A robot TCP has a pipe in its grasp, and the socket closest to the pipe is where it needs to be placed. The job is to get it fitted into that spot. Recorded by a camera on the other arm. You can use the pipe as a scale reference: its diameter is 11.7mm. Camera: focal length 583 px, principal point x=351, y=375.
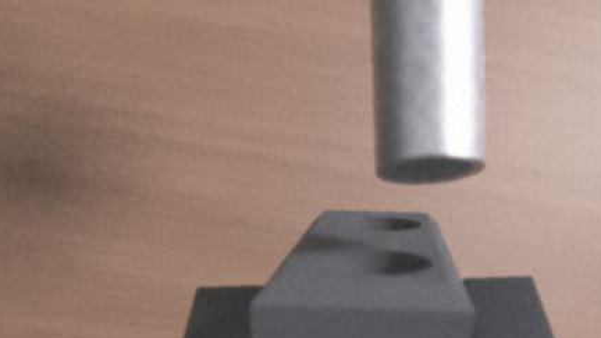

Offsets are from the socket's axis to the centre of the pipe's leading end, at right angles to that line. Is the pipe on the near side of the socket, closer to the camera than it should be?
No
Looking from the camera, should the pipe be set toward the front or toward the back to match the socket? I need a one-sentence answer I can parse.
It should be set toward the front.
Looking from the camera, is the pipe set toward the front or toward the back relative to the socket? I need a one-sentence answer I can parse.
It is set toward the back.
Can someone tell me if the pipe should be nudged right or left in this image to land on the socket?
It should be nudged left.
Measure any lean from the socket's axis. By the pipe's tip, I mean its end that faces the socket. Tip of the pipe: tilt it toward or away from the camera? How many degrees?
Away, 19.6°
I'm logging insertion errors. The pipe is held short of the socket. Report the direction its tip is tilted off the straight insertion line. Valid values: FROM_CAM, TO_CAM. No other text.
TO_CAM
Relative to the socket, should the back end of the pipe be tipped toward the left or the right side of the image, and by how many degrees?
Toward the right side, 4.7 degrees
